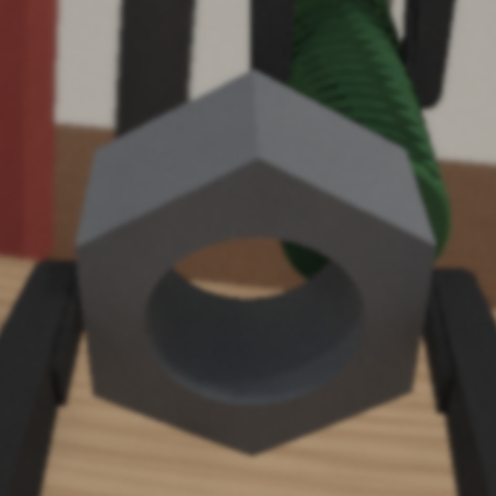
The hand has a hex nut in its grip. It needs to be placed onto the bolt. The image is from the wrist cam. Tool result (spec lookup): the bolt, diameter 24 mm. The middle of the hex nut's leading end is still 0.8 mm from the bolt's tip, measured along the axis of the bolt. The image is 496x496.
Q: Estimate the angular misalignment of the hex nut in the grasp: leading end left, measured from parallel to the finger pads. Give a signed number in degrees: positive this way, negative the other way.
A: 3
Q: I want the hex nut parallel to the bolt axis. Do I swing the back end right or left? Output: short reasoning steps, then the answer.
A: Leading end at [249, 223]
20 mm back along its center line: [254, 324]
If it were straight, that would be at [248, 324]
The difference has a component of 6.3 px right
At about 8.9 px/mm, that's 6.3 / 8.9 = 0.7 mm
Its back end leans asin(0.7 / 20) = 2° that way, so its leading end points left
Final answer: Left
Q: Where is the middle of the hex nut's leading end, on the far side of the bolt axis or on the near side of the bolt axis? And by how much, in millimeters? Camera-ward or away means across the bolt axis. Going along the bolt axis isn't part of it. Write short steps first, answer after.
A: Leading end at [249, 223], bolt at [366, 232]
Gap along the axis ≈ 0.8 mm
Pushed straight on, it lands at [249, 219]
Its miss has a component of 21.7 px to the near side
Scale that way ≈ 6.24 px/mm
Offset = 21.7 / 6.24 = 3.5 mm
Final answer: 3.5 mm to the near side
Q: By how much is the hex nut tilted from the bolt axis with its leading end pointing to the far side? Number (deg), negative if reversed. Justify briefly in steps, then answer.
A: Leading end at [249, 223]
20 mm back along its center line: [254, 324]
If it were straight, that would be at [248, 324]
The difference has a component of 0.6 px to the far side
At about 6.71 px/mm, that's 0.6 / 6.71 = 0.1 mm
Its back end leans asin(0.1 / 20) = 0° that way
Final answer: 0
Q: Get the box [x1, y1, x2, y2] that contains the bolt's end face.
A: [284, 162, 447, 296]
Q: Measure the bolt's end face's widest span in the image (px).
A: 164
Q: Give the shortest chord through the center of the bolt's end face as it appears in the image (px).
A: 132
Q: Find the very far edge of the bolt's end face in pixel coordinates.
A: [368, 295]
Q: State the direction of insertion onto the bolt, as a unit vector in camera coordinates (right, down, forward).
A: [-0.01, -0.49, 0.87]
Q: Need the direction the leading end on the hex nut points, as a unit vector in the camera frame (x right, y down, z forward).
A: [-0.04, -0.49, 0.87]
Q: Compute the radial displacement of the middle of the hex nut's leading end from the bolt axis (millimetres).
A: 15.5
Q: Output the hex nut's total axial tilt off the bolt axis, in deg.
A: 2
